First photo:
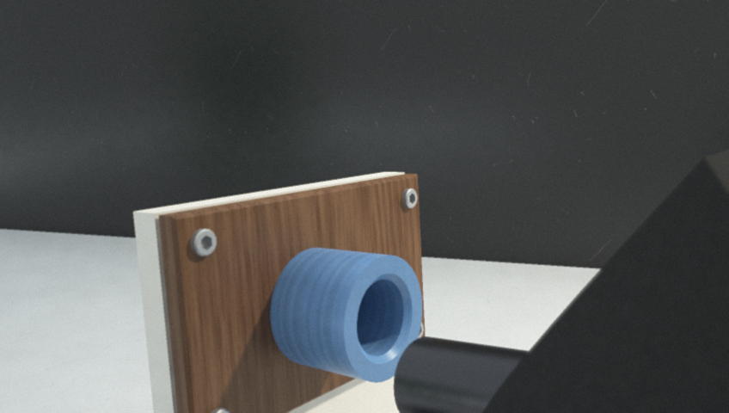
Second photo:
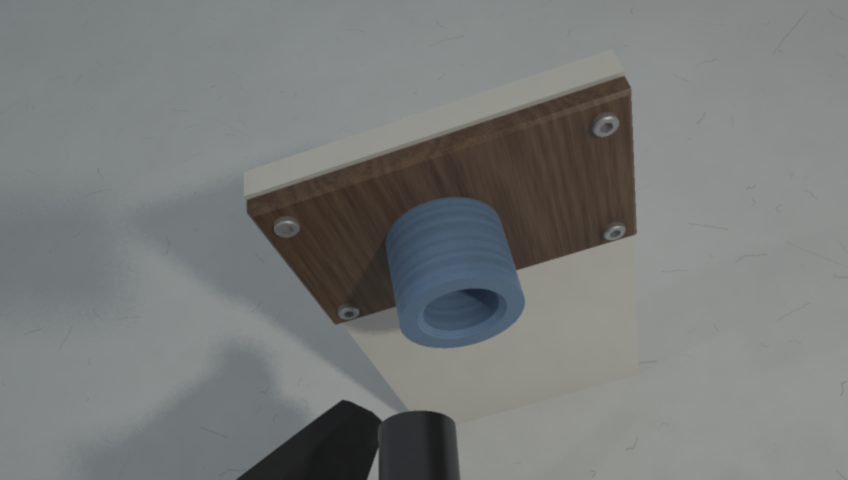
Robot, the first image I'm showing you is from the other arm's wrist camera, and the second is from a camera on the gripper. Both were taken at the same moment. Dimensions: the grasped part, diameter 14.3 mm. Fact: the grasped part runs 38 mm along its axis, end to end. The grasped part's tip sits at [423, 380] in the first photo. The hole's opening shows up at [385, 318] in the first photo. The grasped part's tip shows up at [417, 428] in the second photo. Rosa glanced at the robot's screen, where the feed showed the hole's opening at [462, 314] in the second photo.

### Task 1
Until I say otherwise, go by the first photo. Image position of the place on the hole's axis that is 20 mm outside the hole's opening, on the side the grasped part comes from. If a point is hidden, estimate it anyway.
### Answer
[475, 334]
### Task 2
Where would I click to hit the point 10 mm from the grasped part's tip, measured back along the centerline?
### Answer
[473, 390]
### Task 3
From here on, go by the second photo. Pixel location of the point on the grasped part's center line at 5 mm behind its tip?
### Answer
[418, 454]
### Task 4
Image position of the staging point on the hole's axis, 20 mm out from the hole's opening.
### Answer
[485, 410]
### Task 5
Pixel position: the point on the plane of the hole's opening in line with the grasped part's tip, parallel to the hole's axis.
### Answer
[402, 344]
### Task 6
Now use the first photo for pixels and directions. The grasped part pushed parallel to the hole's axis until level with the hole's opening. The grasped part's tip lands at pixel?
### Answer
[341, 360]
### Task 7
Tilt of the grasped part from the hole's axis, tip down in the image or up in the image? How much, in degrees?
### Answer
down, 2°
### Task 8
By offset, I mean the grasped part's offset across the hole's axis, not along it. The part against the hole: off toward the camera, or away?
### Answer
toward the camera
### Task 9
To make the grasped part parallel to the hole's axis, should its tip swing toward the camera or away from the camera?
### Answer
toward
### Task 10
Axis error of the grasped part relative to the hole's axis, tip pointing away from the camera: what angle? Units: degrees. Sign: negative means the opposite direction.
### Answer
7
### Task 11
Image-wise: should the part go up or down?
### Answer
Up
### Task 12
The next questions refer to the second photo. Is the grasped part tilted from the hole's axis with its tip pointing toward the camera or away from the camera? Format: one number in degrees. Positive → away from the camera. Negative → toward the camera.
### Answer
4
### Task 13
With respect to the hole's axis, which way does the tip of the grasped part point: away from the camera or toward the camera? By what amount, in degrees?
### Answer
away, 4°
